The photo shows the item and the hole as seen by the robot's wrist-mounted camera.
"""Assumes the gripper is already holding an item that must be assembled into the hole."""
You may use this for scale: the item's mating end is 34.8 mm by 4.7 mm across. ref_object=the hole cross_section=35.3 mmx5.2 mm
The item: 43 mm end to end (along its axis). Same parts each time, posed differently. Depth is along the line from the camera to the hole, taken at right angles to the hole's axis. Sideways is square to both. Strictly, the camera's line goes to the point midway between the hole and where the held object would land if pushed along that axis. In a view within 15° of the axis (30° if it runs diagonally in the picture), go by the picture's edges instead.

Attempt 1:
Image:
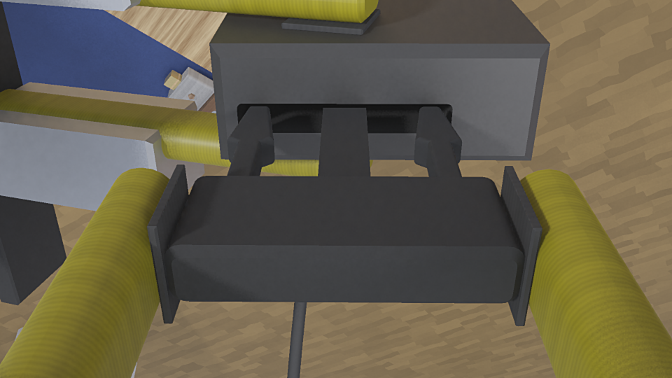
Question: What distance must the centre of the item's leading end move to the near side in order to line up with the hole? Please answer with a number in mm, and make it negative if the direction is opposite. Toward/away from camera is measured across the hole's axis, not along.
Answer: 0.0

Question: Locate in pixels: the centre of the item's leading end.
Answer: (344, 119)

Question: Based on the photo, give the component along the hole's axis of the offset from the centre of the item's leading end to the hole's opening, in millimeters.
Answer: 0.5

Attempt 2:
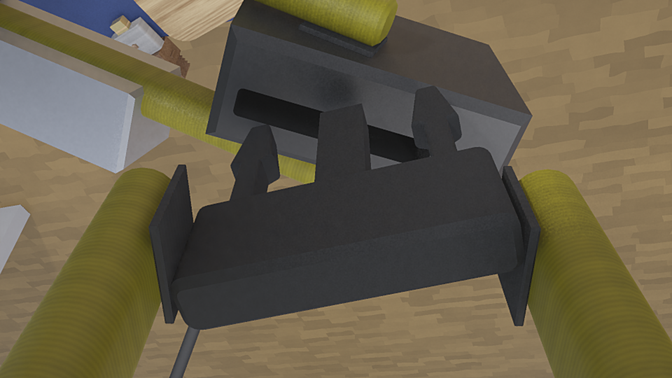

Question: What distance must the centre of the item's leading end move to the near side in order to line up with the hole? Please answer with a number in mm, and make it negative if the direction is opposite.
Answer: -4.1

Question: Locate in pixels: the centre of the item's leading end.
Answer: (344, 119)

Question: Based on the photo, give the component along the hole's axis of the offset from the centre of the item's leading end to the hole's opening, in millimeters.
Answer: 5.0

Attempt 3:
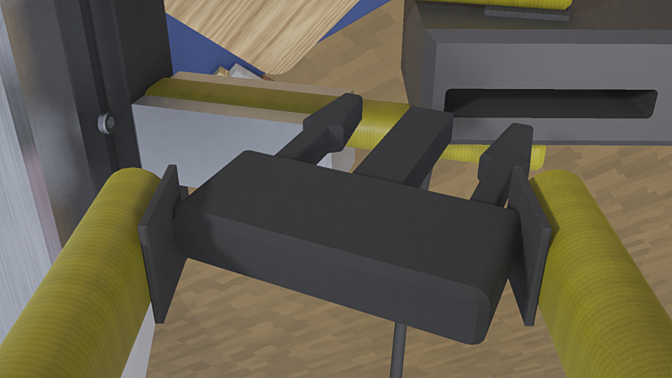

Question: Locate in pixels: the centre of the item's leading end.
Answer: (432, 121)

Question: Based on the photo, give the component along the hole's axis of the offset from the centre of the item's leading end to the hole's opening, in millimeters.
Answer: 6.7

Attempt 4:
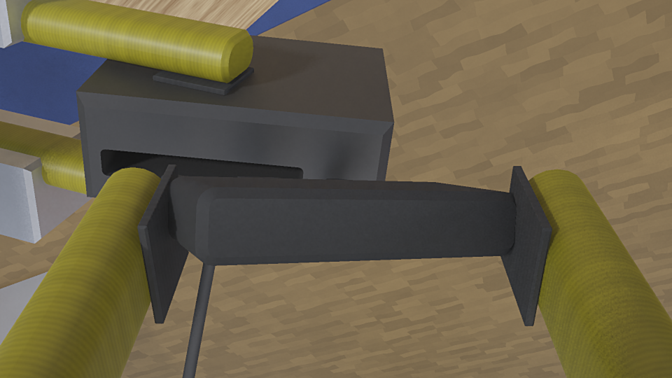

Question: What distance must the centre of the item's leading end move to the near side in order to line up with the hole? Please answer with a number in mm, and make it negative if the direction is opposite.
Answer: -3.8

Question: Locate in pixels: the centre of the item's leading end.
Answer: (256, 190)

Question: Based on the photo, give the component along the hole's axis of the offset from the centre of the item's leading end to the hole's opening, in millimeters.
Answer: 7.2

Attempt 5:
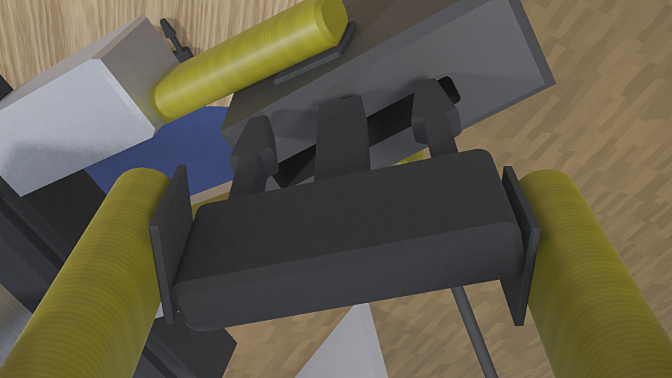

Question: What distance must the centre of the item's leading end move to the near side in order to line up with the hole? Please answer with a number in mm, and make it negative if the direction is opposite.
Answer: -6.0

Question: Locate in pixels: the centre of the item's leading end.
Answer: (343, 111)

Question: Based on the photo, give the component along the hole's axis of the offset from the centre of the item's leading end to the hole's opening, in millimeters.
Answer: 2.9

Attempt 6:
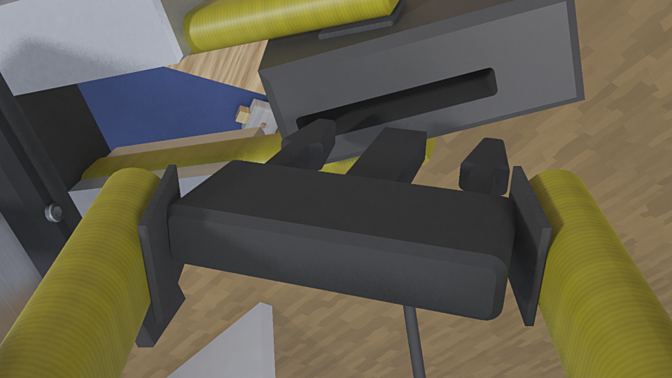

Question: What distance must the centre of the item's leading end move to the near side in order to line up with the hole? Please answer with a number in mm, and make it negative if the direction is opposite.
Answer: 2.7

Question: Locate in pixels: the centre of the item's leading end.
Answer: (405, 142)

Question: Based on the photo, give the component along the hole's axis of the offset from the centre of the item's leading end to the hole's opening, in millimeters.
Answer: 9.2
